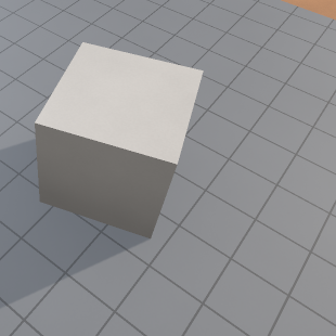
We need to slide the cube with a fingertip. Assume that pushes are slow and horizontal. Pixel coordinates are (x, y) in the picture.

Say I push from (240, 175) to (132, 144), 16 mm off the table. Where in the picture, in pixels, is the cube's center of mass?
(116, 140)

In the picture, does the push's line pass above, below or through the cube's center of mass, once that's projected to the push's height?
Above it

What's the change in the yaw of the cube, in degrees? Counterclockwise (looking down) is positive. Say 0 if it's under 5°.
35
